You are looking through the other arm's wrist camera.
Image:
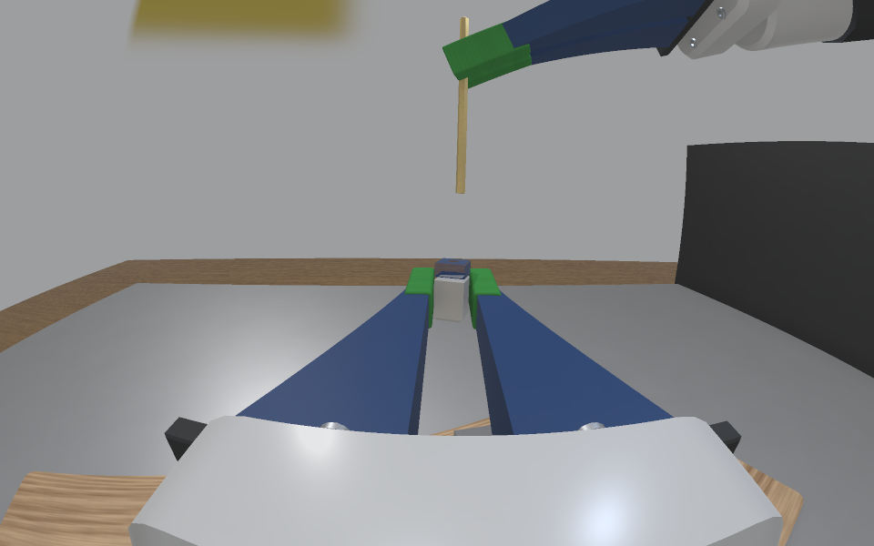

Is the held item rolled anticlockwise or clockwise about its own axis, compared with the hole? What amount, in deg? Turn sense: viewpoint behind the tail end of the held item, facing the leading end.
Unclear from this view: somewhere between 21 deg clockwise and 28 deg anticlockwise. I'd look again from closer, or from another side.
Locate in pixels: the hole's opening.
(453, 261)
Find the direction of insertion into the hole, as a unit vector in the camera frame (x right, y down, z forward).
[-0.03, 0.98, 0.22]
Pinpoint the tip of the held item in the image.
(460, 193)
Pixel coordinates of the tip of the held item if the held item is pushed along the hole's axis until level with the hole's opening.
(457, 258)
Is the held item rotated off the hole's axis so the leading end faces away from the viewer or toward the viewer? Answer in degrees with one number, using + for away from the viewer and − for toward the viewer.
0
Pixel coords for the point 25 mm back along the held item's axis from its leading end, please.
(462, 133)
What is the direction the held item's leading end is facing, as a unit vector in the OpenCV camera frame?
[-0.03, 0.98, 0.22]
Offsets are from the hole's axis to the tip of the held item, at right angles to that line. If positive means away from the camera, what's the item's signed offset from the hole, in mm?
+7.4 mm
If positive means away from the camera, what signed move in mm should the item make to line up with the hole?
-7.4 mm
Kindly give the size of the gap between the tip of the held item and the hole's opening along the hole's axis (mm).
27.0
